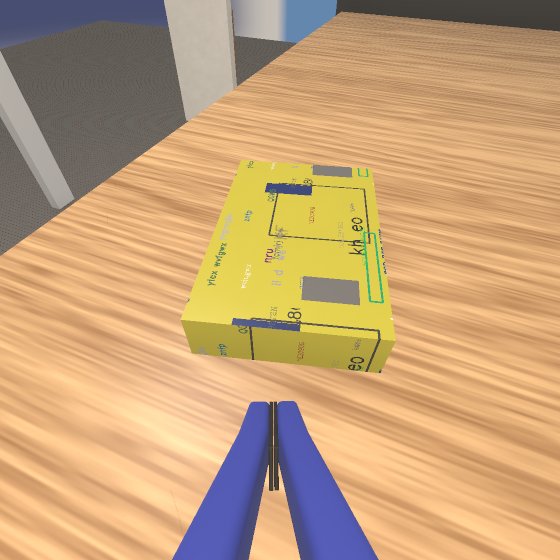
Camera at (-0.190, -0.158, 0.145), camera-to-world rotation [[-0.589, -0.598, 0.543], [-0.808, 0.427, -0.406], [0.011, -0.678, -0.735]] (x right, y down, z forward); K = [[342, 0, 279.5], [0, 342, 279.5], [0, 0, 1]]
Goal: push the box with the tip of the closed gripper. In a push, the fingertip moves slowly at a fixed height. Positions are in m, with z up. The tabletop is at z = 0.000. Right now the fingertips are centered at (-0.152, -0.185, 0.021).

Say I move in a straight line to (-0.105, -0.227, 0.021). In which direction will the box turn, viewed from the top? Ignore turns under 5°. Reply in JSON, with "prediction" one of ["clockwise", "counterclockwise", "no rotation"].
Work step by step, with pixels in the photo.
The push goes from (273, 418) to (288, 286).
In the photo, it goes mostly up.
The center of mass is at (297, 245). Projected to the push's height, it's at (297, 235).
The push's line passes through the center of mass.
Pushing up, through the center of mass, slides it with almost no turn.
Answer: {"prediction": "no rotation"}

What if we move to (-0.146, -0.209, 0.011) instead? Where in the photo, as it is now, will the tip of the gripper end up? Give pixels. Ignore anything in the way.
(312, 382)

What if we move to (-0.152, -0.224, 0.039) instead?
(359, 336)

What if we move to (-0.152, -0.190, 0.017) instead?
(284, 414)

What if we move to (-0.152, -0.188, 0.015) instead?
(279, 420)

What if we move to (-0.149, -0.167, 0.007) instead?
(230, 455)

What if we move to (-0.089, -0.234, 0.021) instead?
(280, 262)

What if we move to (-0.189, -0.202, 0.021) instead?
(383, 482)
